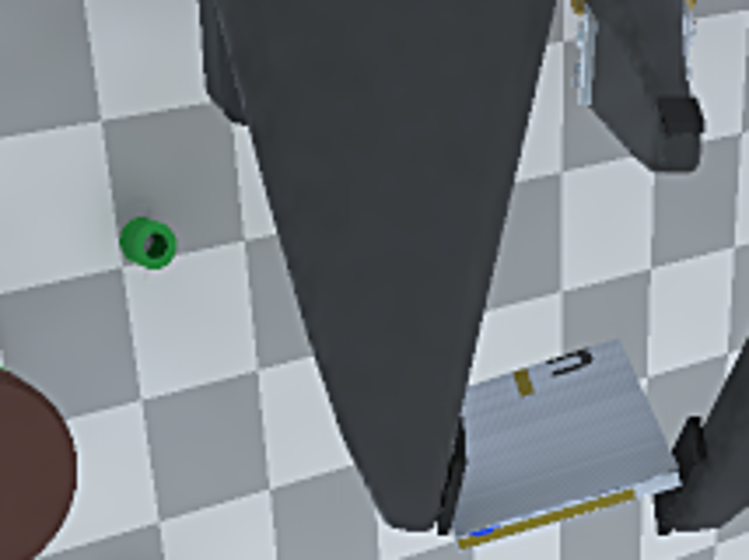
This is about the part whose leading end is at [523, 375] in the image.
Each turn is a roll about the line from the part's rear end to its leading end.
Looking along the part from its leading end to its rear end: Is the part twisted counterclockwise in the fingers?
no
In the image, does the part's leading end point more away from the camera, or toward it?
away
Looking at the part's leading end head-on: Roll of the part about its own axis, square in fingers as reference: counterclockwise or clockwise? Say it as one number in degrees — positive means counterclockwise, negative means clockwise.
-20
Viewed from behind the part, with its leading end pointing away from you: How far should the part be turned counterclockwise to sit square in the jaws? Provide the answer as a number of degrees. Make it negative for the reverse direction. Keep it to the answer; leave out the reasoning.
-20
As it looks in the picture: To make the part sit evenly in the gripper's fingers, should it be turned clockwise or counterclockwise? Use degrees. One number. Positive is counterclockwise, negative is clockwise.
-20
